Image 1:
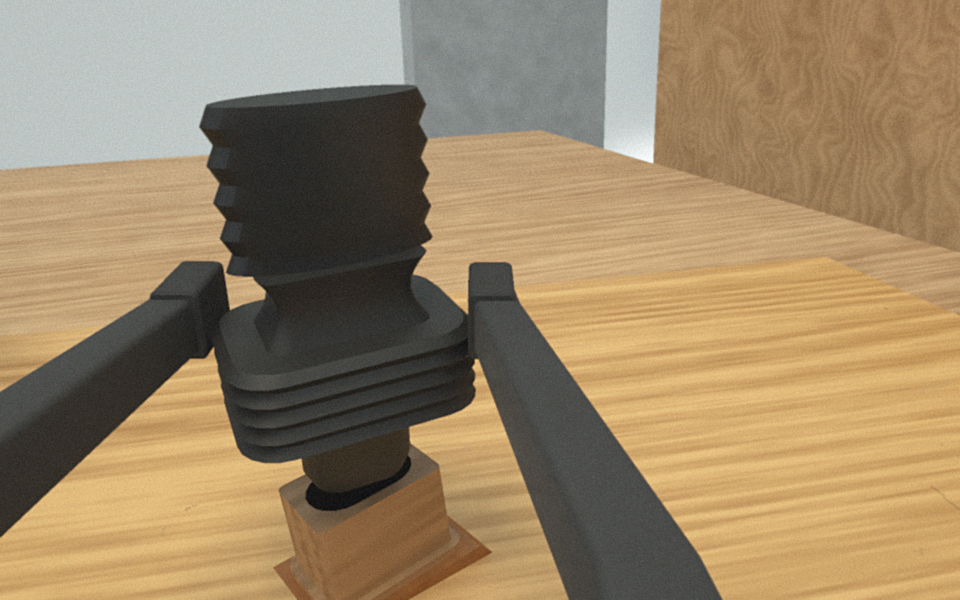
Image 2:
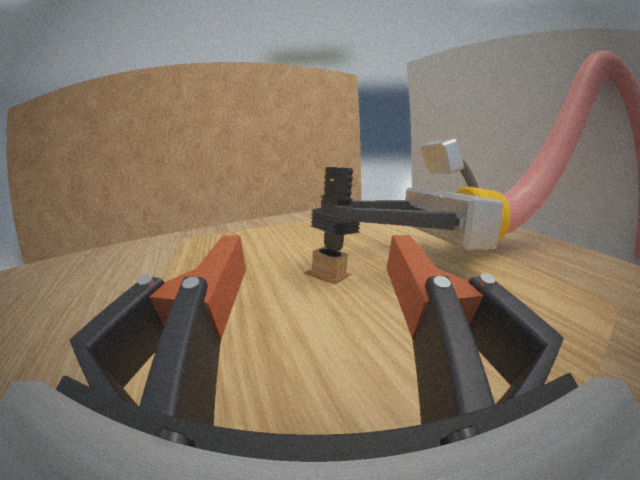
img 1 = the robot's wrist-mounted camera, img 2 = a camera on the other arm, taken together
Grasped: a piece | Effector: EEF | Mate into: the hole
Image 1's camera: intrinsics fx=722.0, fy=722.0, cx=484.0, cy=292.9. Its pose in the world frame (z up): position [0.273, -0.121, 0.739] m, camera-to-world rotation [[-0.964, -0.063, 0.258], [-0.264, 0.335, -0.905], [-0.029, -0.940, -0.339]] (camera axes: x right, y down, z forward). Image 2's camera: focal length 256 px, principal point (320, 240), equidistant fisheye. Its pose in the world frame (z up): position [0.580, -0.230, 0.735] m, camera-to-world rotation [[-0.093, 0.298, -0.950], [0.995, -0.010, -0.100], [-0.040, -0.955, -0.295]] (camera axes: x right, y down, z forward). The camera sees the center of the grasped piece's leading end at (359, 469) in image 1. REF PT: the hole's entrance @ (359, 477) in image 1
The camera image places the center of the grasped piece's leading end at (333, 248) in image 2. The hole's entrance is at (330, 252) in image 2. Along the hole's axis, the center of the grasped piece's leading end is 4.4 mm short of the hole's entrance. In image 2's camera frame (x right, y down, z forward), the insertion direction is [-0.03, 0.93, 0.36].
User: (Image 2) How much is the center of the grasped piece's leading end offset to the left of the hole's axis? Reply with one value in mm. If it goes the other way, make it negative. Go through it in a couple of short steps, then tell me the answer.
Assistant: Tip at (333, 248), hole at (330, 252)
Gap along the axis ≈ 4.4 mm
Pushed straight in, it lands at (332, 252)
Its miss has a component of 2.7 px to the right
Scale that way ≈ 0.99 px/mm
Offset = 2.7 / 0.99 = 2.7 mm
=> -2.7

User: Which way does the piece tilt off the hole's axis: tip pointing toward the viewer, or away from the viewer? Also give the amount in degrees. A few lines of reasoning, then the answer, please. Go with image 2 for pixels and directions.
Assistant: If it were straight, the piece would be seen about 67° from end-on
It's seen about 73° from end-on
Its rear end leans 73 - 67 = 6° away from the viewer, so its tip points toward the viewer
=> Toward, 6 degrees

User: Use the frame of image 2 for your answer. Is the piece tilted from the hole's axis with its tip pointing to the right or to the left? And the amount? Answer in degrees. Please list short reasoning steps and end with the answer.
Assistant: Tip at (333, 248)
50 mm back along its center line: (336, 198)
If it were straight, that would be at (335, 198)
The difference has a component of 0.9 px to the right
At about 1.05 px/mm, that's 0.9 / 1.05 = 0.9 mm
Its rear end leans asin(0.9 / 50) = 1° that way, so its tip points to the left
=> Left, 1 degree

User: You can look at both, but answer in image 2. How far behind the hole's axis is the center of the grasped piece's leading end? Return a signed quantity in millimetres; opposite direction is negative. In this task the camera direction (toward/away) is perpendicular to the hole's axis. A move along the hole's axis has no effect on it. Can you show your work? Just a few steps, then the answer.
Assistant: Image 2: tip at (333, 248), hole at (330, 252)
Image 1: tip at (359, 469), hole at (359, 477)
Let g be the gap along the axis, d the offset away from image 2's camera, and s the offset to the right in image 2
s ≈ 2.7 mm
In image 2 it looks 4.8 mm out along the axis: 0.92 g + 0.4 d = 4.8
In image 1 it looks 0.3 mm across the axis (right is positive): 0.87 d - 0.49 s = 0.3
Solving: g = 4.4 mm, d = 1.9 mm
=> 1.9

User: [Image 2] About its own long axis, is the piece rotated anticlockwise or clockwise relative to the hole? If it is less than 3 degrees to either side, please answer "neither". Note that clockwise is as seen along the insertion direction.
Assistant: Clockwise

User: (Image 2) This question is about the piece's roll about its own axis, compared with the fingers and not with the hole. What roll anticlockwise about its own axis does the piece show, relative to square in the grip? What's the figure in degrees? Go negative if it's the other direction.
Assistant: 26
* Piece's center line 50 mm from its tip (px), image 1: (335, 256)
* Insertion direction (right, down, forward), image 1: [0.10, 0.91, 0.39]
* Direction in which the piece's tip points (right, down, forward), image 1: [0.01, 0.90, 0.43]
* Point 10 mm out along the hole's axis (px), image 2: (330, 243)
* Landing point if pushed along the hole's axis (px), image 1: (362, 485)

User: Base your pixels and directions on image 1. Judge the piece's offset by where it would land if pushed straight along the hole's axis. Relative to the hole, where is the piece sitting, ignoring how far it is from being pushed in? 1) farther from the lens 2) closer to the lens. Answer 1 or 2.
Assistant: 2

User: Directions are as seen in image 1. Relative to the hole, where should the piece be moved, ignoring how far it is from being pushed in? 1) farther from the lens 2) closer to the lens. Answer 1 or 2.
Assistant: 1
